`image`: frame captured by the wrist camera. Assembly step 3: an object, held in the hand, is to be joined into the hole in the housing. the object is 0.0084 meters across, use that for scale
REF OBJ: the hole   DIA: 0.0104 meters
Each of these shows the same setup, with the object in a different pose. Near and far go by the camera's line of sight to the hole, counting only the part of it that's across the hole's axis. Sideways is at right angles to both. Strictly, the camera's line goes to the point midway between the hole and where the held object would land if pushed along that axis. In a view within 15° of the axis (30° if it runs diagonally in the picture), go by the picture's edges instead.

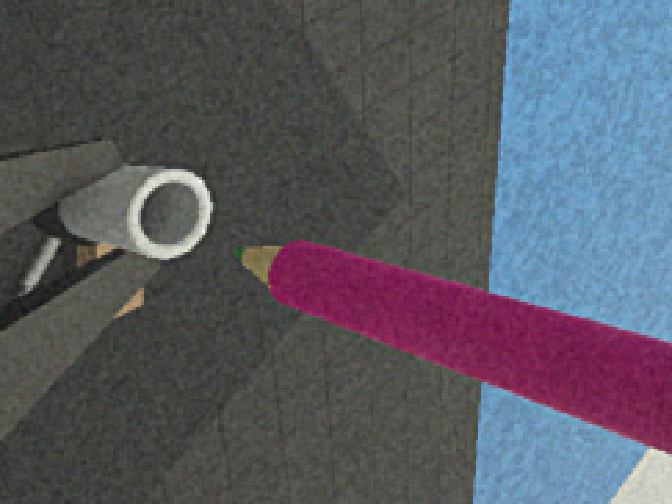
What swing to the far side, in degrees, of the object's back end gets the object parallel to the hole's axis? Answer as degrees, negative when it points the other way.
-2
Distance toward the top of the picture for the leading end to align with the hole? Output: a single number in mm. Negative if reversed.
+3.8
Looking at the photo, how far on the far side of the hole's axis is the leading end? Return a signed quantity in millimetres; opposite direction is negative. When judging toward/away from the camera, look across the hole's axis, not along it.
+3.1
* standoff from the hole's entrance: 19.2 mm

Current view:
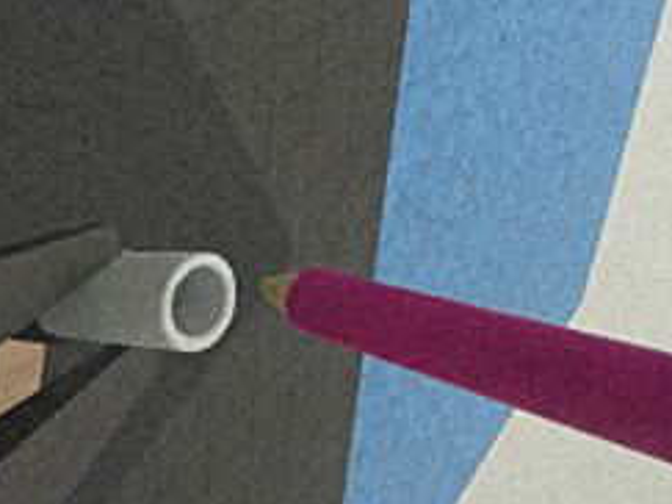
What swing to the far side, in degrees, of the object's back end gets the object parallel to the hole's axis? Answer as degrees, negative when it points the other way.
+13
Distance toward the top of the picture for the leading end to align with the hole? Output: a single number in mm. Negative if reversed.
-3.2
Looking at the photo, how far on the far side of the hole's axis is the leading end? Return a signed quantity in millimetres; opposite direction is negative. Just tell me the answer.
+1.4
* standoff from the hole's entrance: 10.0 mm

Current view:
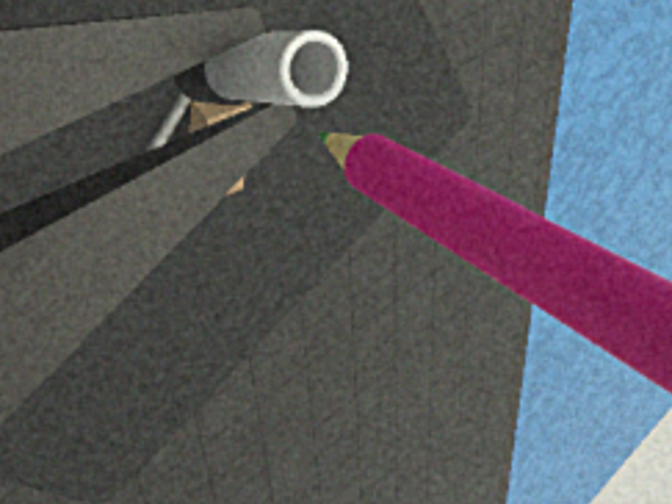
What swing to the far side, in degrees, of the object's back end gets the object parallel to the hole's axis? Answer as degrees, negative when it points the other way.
+4
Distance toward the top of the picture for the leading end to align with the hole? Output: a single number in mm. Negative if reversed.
+11.4
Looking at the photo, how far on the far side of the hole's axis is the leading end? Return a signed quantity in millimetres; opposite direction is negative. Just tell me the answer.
-7.4
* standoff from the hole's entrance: 17.7 mm

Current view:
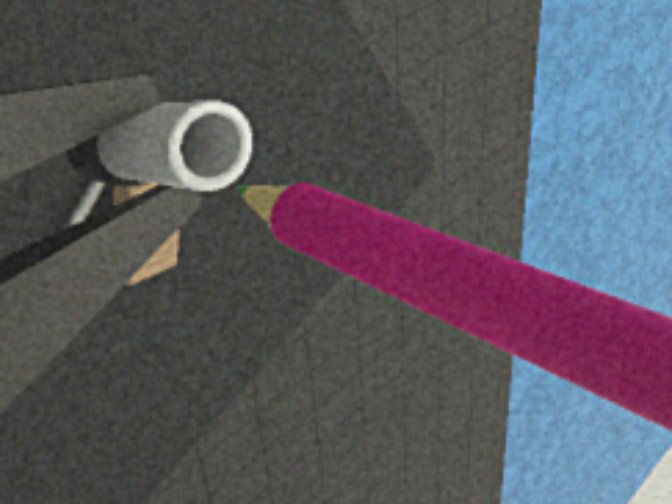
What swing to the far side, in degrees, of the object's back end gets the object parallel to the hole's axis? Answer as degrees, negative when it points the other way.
-4
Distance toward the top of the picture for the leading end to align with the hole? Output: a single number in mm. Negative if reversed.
+6.1
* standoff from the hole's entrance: 10.3 mm

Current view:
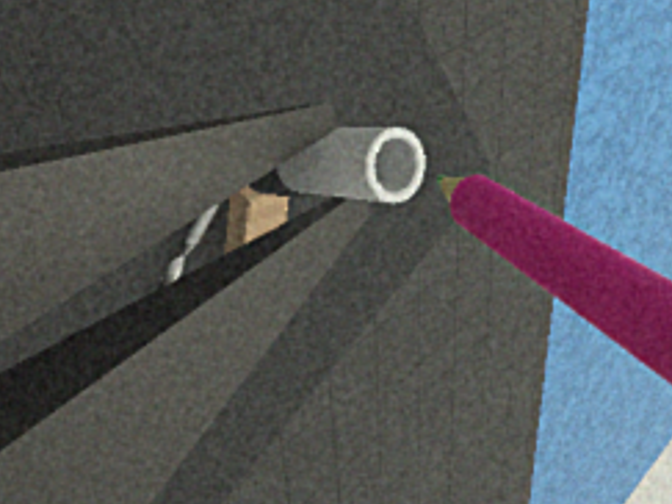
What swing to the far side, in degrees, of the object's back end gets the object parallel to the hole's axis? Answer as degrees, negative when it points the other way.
+19
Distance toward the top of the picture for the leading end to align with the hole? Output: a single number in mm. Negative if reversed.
+1.9
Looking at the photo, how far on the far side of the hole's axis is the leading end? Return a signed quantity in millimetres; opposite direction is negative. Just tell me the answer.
-3.4
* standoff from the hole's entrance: 17.3 mm

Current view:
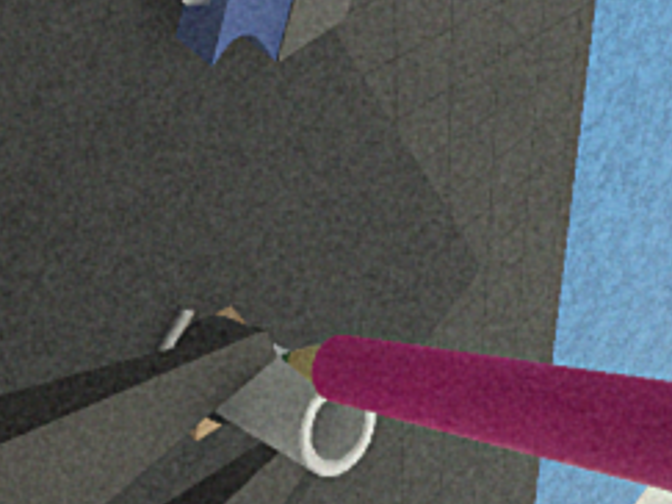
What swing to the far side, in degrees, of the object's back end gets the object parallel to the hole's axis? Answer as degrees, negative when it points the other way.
+6
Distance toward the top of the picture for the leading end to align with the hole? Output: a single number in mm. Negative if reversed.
-5.4
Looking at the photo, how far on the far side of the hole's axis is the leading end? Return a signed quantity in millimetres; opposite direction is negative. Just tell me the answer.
-17.1
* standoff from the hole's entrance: 2.1 mm

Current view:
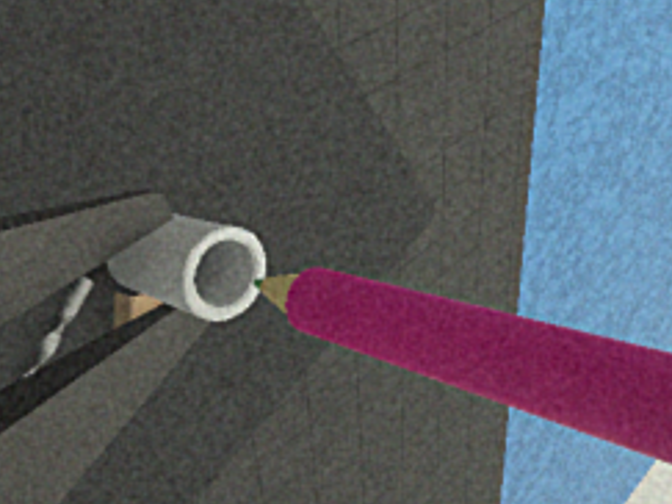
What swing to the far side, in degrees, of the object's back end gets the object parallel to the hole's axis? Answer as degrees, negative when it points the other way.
0
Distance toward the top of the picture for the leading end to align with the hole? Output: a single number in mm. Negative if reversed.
0.0
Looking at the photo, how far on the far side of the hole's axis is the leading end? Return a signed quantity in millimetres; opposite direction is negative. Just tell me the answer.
0.0
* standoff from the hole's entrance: 9.8 mm

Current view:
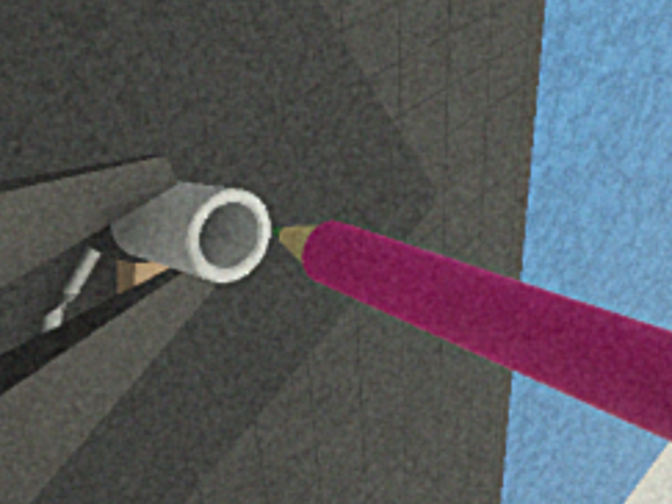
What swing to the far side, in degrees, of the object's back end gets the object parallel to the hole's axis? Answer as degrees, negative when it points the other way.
+1
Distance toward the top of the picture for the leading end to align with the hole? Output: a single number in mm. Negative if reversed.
-2.1
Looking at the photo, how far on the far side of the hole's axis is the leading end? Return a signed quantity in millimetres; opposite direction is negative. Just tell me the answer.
+2.6
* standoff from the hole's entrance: 8.6 mm
